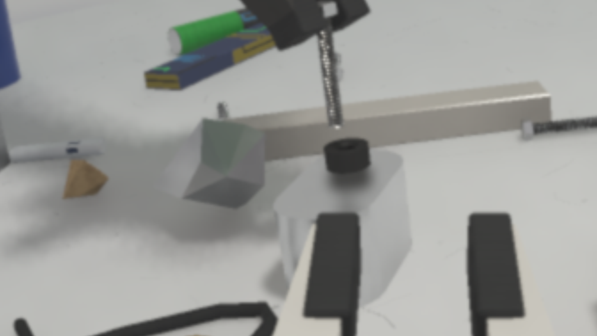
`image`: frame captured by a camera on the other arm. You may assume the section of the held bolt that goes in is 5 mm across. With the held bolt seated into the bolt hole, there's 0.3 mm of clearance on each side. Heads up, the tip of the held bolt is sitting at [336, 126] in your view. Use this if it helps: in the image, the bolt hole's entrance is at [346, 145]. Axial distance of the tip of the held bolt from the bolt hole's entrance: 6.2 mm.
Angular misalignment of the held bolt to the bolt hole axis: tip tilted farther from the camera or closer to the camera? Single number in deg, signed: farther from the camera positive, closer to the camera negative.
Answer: -2
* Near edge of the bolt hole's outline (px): [346, 148]
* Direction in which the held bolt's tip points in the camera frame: [0.10, 0.94, 0.33]
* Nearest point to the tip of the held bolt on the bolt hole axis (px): [343, 125]
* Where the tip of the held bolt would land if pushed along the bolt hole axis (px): [338, 145]
